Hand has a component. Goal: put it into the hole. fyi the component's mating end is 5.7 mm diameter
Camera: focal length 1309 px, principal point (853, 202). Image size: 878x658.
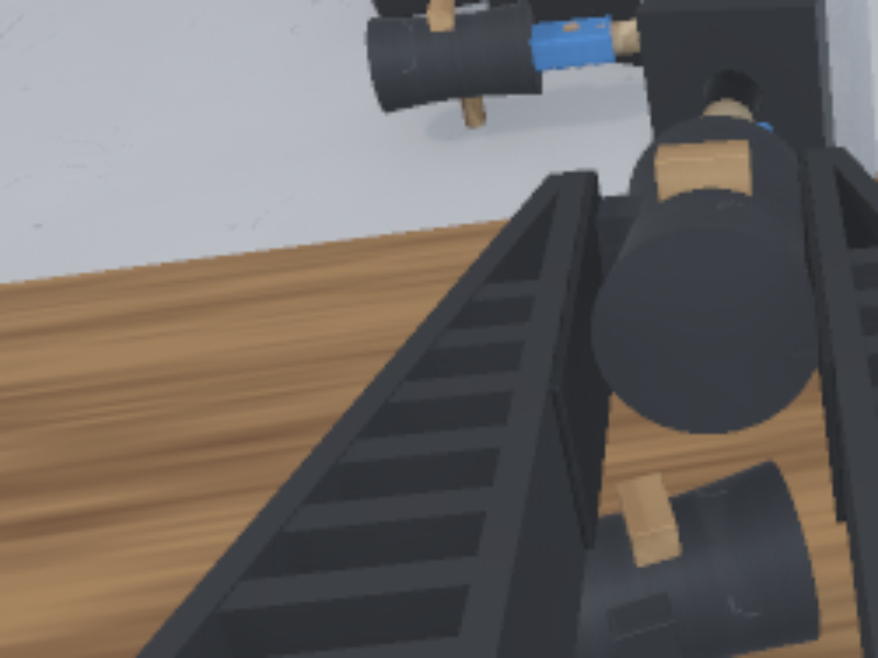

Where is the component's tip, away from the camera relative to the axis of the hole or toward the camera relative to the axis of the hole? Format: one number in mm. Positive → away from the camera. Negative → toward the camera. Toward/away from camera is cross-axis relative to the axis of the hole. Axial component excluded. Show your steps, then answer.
Leading end at (727, 125), hole at (731, 97)
Gap along the axis ≈ 4.1 mm
Pushed straight in, it lands at (732, 108)
Its miss has a component of 9.8 px away from the camera
Scale that way ≈ 8.37 px/mm
Offset = 9.8 / 8.37 = 1.2 mm
Answer: 1.2

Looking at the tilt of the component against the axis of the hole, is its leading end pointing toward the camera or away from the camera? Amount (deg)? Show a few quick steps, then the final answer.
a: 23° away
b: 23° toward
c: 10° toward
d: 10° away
Leading end at (727, 125)
30 mm back along its center line: (717, 233)
If it were straight, that would be at (679, 280)
The difference has a component of 53.0 px toward the camera
At about 9.99 px/mm, that's 53.0 / 9.99 = 5.3 mm
Its tail end leans asin(5.3 / 30) = 10° that way, so its leading end points away from the camera
Answer: d

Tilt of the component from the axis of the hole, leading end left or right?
Left

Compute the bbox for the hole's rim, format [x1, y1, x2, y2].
[702, 71, 760, 123]

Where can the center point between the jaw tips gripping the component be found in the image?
(706, 231)

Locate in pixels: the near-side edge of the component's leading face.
(734, 100)

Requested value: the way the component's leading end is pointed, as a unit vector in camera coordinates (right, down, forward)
[-0.06, -0.36, 0.93]

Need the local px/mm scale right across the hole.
9.4

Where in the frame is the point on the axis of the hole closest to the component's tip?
(726, 114)

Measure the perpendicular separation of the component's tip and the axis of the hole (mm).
1.2
